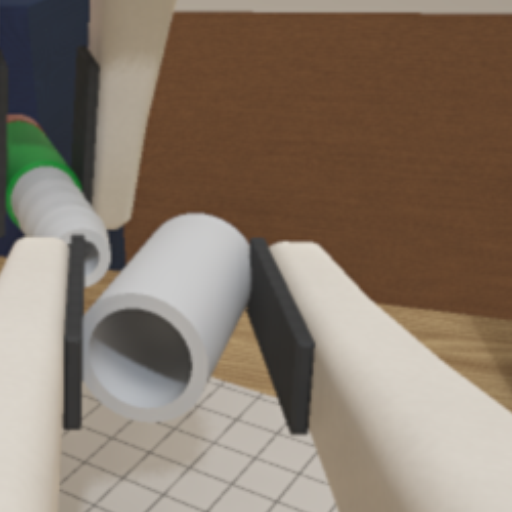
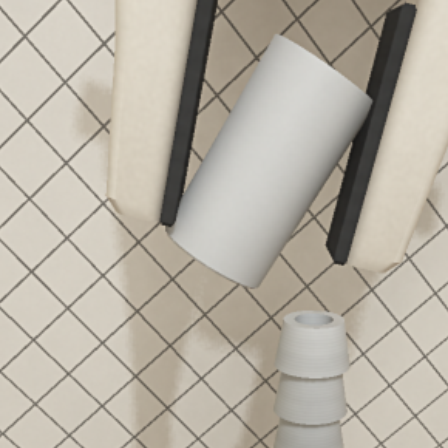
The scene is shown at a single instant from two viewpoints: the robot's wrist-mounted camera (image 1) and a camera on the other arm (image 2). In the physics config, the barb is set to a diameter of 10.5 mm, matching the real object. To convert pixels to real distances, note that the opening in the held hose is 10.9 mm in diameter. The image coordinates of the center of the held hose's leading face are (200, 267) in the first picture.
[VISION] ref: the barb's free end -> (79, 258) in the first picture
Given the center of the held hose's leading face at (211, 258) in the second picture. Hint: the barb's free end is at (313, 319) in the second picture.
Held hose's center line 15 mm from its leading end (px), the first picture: (168, 315)
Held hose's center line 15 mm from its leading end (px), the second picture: (275, 153)
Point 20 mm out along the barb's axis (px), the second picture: (320, 162)
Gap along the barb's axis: 8 mm
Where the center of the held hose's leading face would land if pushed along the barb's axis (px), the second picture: (212, 321)
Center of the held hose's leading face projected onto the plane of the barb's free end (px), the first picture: (180, 244)
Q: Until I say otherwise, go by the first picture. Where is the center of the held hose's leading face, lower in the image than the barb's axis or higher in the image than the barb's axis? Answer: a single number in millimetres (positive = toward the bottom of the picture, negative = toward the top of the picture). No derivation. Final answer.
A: -1
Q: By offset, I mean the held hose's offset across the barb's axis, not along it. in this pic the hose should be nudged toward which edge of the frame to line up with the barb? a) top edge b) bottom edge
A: b
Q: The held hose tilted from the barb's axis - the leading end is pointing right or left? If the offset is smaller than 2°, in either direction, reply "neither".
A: Right
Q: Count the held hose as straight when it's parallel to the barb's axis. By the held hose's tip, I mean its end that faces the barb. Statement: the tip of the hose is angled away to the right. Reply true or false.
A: true
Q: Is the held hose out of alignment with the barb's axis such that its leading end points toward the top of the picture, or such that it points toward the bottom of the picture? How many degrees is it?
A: Up, 1.4°
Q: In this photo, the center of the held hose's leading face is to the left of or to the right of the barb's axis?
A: Right
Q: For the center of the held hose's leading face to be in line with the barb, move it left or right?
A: Left
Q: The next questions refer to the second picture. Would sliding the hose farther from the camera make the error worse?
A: No
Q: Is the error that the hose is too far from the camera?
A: No
